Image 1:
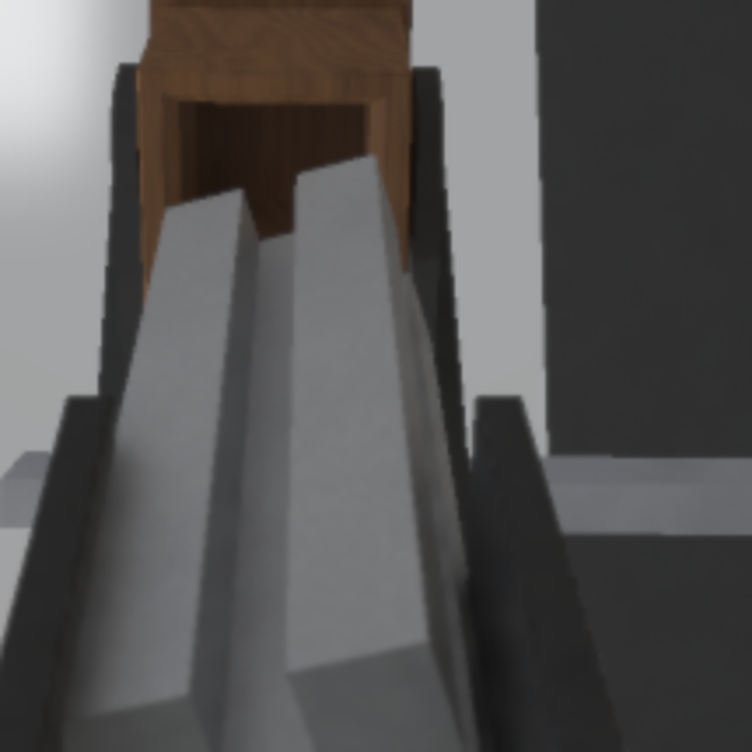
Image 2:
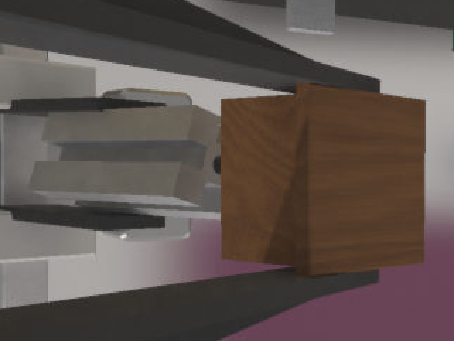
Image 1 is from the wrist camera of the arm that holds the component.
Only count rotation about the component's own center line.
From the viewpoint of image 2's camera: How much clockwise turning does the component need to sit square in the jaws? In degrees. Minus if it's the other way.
-17
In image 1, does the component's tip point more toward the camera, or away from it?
away
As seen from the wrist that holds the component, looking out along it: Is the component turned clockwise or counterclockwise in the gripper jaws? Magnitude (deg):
counterclockwise, 17°
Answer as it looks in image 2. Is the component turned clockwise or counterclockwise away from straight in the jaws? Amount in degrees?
clockwise, 17°
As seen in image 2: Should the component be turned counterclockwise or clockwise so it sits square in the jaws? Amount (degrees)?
counterclockwise, 17°
